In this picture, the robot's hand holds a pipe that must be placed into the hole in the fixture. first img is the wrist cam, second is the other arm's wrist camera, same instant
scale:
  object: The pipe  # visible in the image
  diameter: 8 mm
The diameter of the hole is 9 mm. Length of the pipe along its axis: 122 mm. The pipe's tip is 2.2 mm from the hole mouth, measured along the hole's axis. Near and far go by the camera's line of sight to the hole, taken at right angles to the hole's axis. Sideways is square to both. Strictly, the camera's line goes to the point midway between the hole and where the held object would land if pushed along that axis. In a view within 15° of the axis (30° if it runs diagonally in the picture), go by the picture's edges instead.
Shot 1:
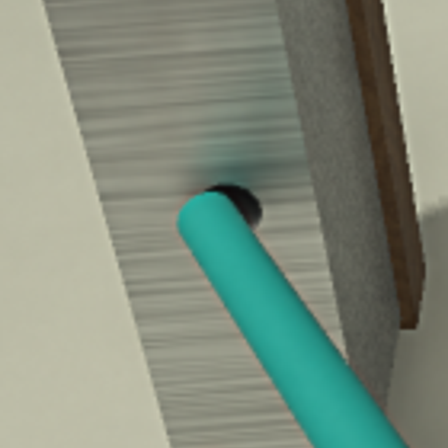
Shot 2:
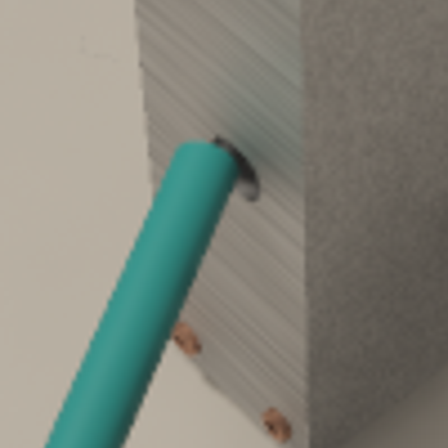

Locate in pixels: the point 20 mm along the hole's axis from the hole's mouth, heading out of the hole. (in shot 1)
(194, 301)
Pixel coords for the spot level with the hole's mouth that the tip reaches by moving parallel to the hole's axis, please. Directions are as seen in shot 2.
(221, 153)
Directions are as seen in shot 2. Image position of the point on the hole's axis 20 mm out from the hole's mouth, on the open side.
(104, 261)
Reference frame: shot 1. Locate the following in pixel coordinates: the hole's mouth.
(229, 210)
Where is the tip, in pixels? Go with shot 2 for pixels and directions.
(206, 163)
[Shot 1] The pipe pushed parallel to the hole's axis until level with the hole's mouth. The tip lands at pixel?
(209, 209)
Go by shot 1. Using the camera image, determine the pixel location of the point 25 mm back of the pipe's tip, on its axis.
(267, 309)
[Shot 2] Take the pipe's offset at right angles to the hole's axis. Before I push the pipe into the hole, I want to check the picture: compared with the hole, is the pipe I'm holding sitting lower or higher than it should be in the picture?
higher
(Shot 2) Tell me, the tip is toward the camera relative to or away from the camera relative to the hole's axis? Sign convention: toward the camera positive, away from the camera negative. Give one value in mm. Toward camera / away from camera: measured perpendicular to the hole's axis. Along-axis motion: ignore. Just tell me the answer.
-1.0
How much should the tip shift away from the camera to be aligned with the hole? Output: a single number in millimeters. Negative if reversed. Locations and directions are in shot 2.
-1.0
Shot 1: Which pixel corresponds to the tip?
(206, 218)
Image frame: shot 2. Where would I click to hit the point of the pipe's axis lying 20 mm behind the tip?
(150, 295)
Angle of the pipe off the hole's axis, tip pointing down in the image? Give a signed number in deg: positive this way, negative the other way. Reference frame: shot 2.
-25
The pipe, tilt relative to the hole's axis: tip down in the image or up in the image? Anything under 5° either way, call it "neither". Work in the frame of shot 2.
Up
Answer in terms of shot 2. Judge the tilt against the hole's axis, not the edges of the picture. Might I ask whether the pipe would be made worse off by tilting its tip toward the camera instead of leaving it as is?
No
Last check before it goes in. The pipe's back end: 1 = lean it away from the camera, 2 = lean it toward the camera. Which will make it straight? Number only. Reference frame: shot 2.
1
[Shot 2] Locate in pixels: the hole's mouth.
(236, 169)
